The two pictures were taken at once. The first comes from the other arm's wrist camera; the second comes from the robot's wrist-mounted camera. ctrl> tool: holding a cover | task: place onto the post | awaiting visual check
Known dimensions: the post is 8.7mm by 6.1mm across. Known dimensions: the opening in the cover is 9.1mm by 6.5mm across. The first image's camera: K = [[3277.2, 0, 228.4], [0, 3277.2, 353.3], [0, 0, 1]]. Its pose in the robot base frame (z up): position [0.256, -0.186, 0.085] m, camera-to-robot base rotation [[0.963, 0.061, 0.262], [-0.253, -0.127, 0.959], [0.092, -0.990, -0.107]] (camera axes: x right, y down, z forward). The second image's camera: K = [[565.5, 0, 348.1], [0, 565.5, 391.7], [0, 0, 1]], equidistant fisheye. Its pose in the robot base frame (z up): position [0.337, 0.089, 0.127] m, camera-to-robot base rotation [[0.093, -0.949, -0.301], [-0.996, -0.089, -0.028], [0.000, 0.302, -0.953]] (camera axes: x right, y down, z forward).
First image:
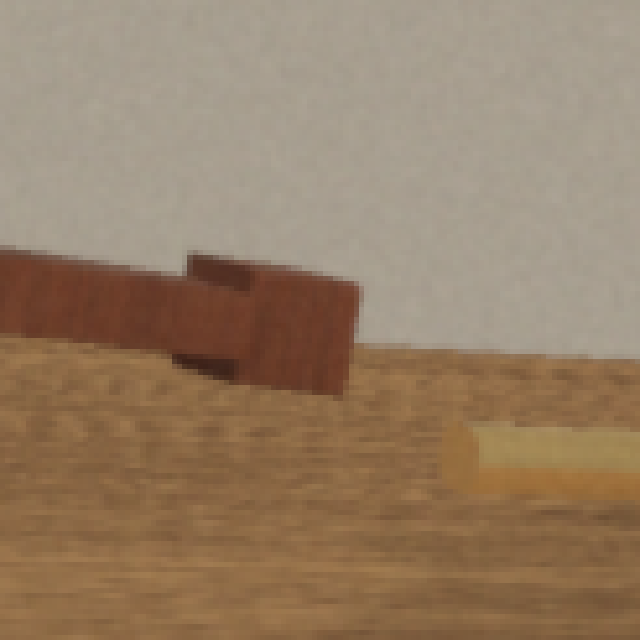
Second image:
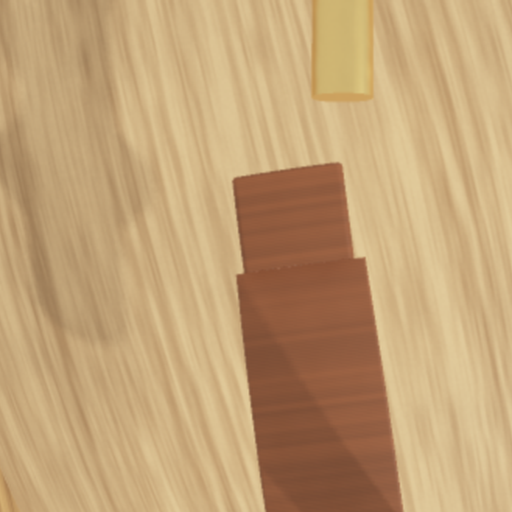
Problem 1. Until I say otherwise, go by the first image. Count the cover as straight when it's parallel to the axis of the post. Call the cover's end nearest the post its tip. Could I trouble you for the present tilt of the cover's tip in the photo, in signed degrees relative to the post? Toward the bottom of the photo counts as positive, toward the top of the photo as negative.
+3.9°
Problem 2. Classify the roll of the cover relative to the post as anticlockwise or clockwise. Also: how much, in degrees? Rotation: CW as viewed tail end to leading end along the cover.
0.0°
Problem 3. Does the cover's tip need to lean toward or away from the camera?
It needs to lean toward the camera.
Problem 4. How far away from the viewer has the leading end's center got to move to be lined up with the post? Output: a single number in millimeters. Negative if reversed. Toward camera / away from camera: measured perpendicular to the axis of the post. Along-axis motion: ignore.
-5
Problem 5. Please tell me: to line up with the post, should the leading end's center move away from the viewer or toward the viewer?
Toward
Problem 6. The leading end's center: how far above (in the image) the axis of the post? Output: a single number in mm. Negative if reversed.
+11
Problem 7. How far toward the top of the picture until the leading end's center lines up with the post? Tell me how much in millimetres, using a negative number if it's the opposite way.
-11
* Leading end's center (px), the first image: (320, 332)
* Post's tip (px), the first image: (459, 458)
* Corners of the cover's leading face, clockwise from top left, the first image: (296, 267), (365, 284), (345, 399), (277, 377)
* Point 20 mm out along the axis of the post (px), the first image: (252, 449)
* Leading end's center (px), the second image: (290, 175)
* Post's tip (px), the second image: (342, 97)
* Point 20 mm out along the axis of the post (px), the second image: (342, 235)
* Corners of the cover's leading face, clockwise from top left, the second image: (230, 177), (342, 161), (343, 175), (246, 189)
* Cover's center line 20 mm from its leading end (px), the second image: (311, 334)
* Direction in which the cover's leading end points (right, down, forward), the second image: [-0.12, -0.97, -0.22]
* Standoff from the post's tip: 12 mm
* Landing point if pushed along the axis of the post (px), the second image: (290, 81)
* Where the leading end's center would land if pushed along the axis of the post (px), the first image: (442, 339)
